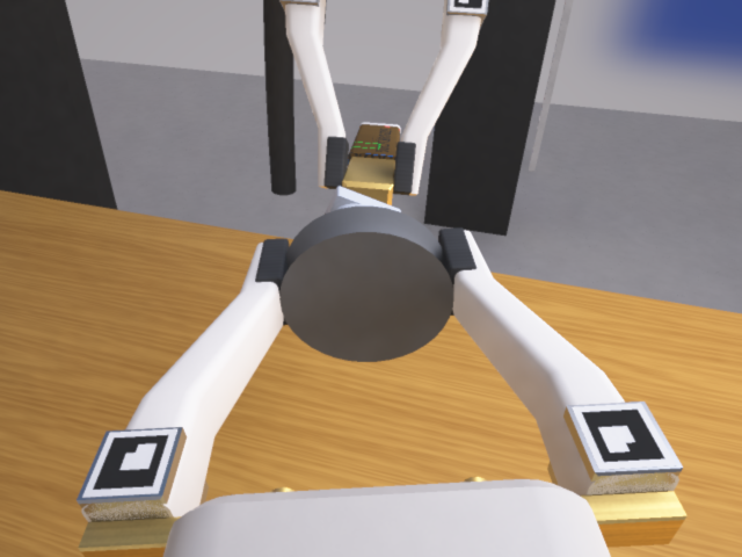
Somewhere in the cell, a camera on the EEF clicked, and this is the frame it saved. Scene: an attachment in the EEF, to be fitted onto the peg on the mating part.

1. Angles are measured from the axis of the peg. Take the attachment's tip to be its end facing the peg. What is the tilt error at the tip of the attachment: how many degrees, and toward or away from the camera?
9.2° toward the camera
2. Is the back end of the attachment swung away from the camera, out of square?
Yes
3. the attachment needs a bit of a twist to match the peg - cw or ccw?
ccw
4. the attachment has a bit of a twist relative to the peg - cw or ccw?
cw
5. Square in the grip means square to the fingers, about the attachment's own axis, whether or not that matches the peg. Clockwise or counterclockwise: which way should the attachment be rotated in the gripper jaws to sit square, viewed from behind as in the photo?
Counterclockwise
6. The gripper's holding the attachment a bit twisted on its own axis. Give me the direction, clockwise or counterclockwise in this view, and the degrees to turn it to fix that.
Counterclockwise, 27.0°
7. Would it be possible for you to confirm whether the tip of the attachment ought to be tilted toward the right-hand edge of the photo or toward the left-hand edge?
It ought to be tilted toward the right-hand edge.
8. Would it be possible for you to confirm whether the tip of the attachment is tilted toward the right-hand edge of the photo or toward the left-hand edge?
It is tilted toward the left-hand edge.
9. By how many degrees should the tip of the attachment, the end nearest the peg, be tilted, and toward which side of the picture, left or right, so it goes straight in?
7.9° to the right
